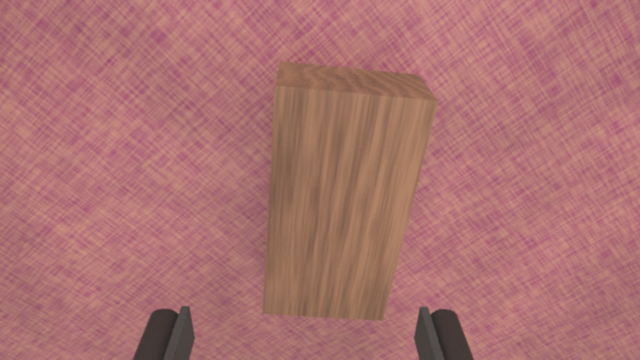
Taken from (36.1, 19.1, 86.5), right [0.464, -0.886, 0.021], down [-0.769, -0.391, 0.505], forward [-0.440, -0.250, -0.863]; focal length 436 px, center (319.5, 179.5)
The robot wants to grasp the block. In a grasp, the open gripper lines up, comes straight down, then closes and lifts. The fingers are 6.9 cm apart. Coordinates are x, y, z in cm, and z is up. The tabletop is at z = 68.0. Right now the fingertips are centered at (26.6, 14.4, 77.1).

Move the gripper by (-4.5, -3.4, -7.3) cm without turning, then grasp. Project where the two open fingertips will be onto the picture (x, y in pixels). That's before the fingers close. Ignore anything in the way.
(258, 286) and (391, 286)

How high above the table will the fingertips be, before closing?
1.8 cm

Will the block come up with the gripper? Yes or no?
Yes

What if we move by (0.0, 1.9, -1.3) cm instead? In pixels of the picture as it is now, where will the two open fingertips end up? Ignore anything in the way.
(144, 272) and (359, 272)

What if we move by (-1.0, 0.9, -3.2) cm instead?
(179, 263) and (362, 264)

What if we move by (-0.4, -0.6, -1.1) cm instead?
(212, 308) and (416, 308)
